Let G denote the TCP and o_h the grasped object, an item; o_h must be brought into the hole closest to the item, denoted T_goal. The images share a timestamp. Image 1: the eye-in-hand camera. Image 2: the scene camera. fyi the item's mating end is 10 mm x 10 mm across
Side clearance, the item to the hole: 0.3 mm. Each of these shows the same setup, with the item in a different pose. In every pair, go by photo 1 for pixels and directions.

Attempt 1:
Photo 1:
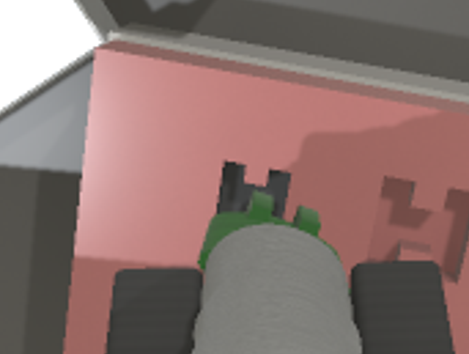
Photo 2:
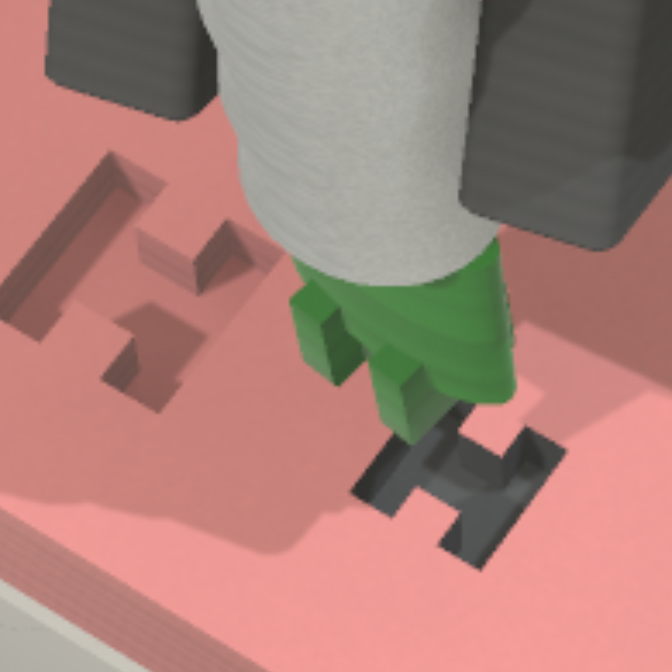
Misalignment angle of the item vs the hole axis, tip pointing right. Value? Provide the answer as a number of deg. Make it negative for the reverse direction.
-4.7
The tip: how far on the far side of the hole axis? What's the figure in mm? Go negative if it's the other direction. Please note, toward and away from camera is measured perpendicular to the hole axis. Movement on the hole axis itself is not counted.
0.8

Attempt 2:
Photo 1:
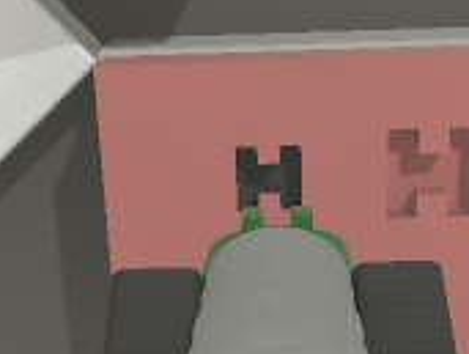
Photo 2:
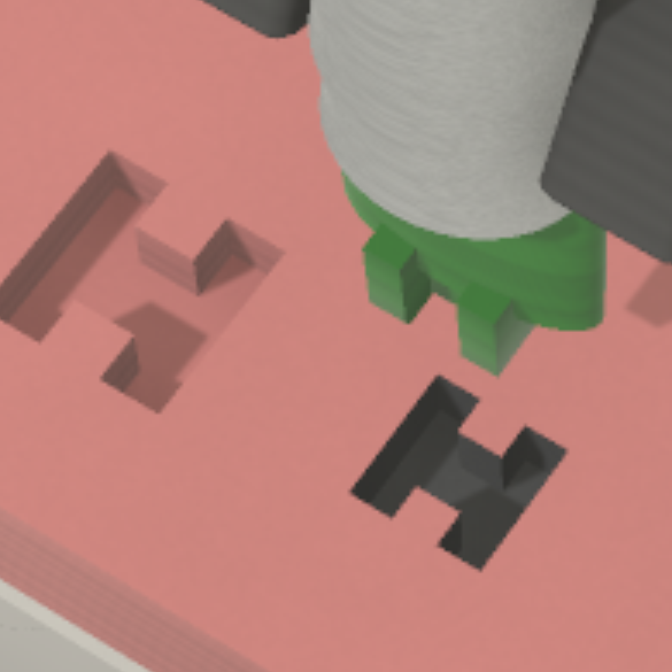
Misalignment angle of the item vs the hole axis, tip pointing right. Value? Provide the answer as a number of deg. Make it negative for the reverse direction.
0.7
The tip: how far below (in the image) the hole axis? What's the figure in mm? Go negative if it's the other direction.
4.7
